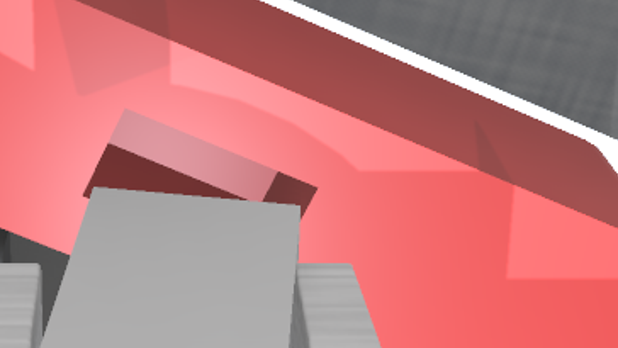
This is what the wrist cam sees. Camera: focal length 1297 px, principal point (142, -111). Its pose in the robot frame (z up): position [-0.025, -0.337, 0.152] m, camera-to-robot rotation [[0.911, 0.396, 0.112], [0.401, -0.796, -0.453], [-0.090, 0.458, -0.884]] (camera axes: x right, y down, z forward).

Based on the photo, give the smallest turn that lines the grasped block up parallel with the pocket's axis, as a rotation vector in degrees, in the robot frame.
[-10, 6, -1]
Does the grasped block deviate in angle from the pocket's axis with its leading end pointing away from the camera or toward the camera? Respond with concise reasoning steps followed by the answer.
Leading end at (196, 231)
10 mm back along its center line: (184, 290)
If it were straight, that would be at (200, 281)
The difference has a component of 9.3 px away from the camera
At about 8.5 px/mm, that's 9.3 / 8.5 = 1.1 mm
Its rear end leans asin(1.1 / 10) = 6° that way, so its leading end points toward the camera
Final answer: toward
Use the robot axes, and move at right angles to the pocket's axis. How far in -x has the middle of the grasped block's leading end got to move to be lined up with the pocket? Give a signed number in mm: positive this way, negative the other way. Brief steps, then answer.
Move right ≈ 0.8 mm, along [0.87, 0.48, -0.11]
Move away from the camera ≈ 0.4 mm, along [0.49, -0.85, 0.20]
x: 0.8 × 0.87 + 0.4 × 0.49 = 0.9 mm
Final answer: -0.9
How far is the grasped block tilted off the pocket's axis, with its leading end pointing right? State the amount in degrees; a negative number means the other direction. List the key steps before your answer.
Leading end at (196, 231)
10 mm back along its center line: (184, 290)
If it were straight, that would be at (200, 281)
The difference has a component of 17.0 px left
At about 9.64 px/mm, that's 17.0 / 9.64 = 1.8 mm
Its rear end leans asin(1.8 / 10) = 10° that way, so its leading end points right
Final answer: 10
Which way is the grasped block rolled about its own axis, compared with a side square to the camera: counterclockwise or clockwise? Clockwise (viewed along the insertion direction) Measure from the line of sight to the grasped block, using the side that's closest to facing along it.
counterclockwise
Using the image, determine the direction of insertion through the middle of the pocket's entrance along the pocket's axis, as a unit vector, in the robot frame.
[0.00, -0.23, -0.97]
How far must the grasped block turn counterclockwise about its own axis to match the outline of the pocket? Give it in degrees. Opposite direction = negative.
-24
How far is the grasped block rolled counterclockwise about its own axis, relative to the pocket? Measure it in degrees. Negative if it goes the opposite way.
24
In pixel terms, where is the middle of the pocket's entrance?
(200, 191)
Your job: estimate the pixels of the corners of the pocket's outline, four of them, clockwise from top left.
(124, 107), (318, 187), (272, 272), (82, 195)
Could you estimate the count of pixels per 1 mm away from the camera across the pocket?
7.6
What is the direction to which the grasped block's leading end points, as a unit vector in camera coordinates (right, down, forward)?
[0.16, -0.38, 0.91]
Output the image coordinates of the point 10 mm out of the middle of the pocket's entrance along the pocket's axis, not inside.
(204, 236)
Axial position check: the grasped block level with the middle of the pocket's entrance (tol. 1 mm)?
no
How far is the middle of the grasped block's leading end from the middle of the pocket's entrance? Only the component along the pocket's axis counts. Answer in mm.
9.5 mm
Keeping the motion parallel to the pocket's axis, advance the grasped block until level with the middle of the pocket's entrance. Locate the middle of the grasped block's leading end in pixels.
(192, 189)
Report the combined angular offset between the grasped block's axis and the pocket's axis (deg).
12°
